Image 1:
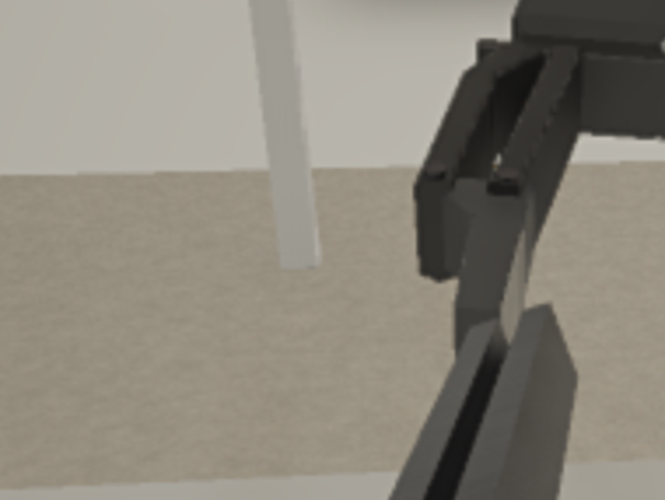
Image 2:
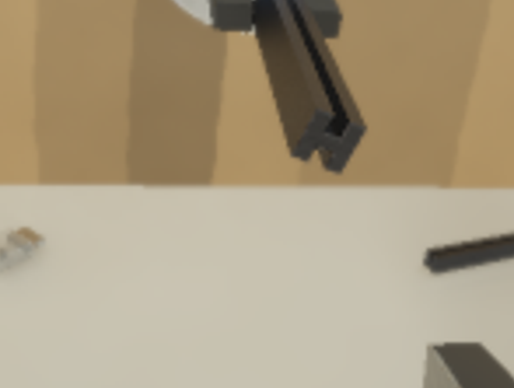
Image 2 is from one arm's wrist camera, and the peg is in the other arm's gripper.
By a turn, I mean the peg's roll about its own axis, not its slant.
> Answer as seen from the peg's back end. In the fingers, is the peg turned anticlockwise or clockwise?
Anticlockwise

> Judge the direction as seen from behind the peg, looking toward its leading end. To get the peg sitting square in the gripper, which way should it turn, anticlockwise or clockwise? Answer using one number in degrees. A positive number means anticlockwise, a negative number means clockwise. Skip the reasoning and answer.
-18.6
